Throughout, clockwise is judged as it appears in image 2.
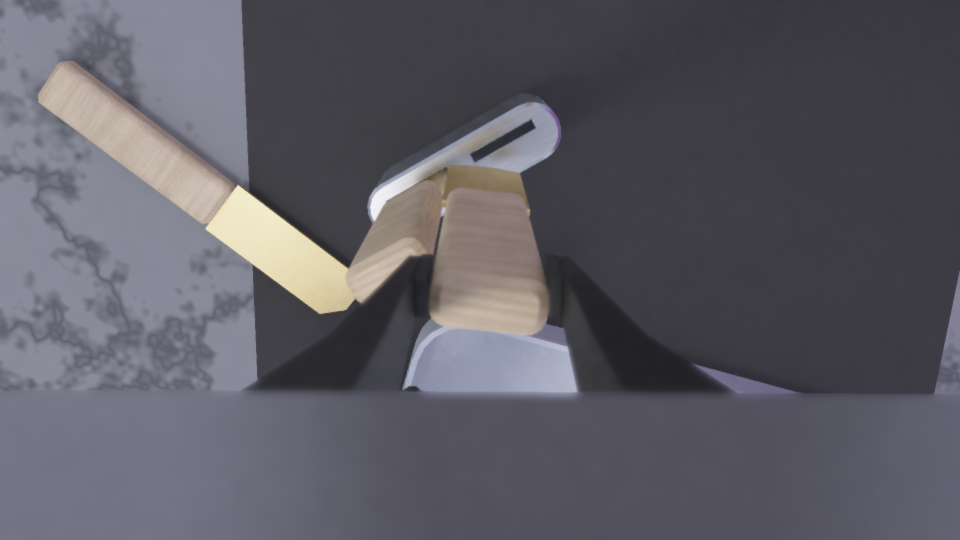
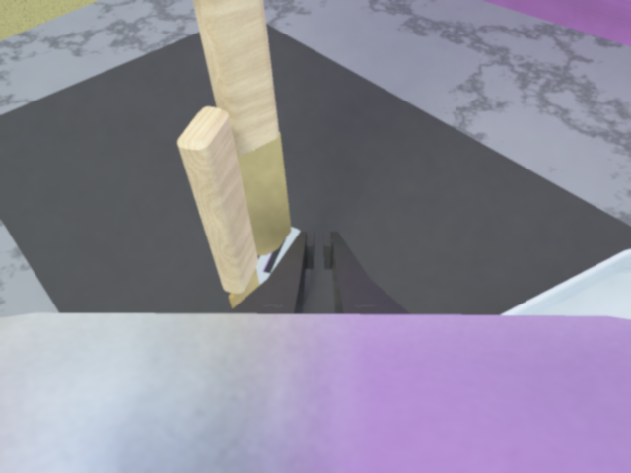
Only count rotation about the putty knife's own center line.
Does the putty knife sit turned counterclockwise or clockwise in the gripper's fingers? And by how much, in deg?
clockwise, 6.5°
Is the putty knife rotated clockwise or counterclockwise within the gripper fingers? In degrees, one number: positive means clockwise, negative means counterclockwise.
6.5
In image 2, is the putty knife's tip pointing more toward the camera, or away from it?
away
